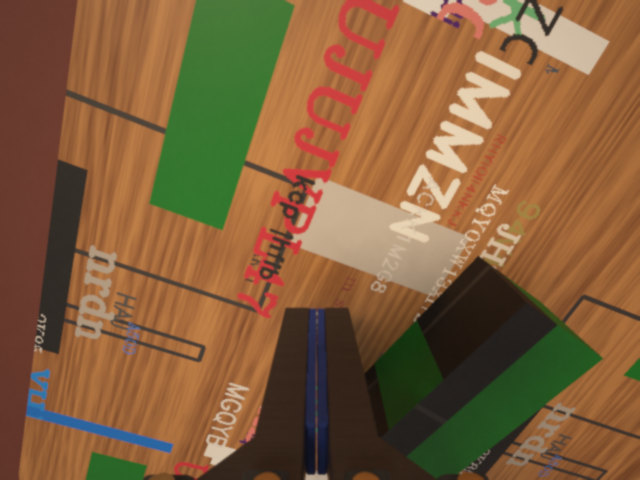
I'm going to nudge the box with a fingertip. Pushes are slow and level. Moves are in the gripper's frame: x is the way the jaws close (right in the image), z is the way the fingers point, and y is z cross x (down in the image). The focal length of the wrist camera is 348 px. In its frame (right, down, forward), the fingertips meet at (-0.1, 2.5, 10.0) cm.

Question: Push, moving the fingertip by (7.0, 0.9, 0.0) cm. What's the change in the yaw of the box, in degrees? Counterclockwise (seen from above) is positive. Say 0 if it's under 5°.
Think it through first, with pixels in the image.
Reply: The push goes from (316, 327) to (550, 352).
In the image, it goes mostly right.
The center of mass is at (455, 375).
The push's line passes above the center of mass.
Pushing right, above the center of mass, turns it clockwise.
Answer: -49
